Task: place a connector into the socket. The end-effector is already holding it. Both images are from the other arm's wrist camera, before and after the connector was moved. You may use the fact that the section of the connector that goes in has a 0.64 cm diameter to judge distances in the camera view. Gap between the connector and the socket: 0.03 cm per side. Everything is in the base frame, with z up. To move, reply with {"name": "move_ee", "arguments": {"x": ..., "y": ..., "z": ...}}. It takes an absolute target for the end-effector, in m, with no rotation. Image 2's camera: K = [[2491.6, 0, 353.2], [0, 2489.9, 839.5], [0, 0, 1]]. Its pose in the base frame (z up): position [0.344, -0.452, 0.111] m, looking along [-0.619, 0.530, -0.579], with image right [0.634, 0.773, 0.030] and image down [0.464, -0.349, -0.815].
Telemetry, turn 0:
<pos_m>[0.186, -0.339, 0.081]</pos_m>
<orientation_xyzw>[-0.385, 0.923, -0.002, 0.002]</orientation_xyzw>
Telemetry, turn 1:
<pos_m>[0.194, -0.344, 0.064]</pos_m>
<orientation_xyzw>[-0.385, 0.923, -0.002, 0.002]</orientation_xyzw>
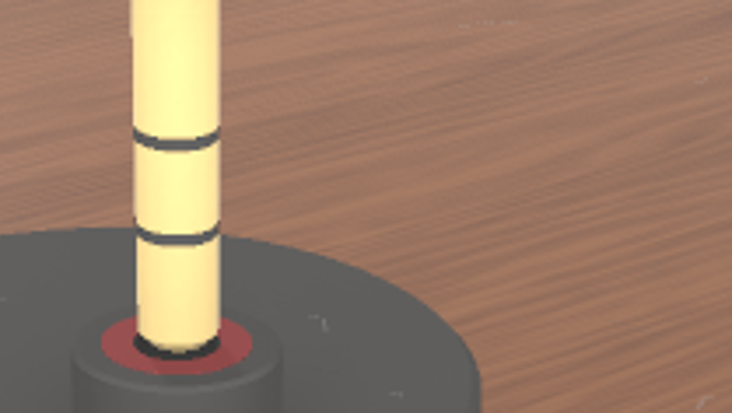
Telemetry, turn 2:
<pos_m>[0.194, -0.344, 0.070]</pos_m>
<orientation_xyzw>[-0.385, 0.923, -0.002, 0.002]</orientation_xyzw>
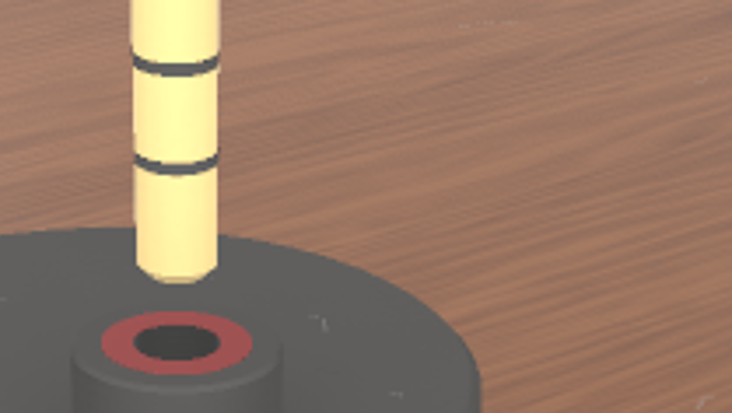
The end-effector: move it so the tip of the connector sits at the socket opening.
{"name": "move_ee", "arguments": {"x": 0.194, "y": -0.344, "z": 0.064}}

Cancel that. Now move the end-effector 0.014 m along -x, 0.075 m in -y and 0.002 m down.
{"name": "move_ee", "arguments": {"x": 0.180, "y": -0.419, "z": 0.068}}

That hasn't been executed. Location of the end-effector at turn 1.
[0.194, -0.344, 0.064]
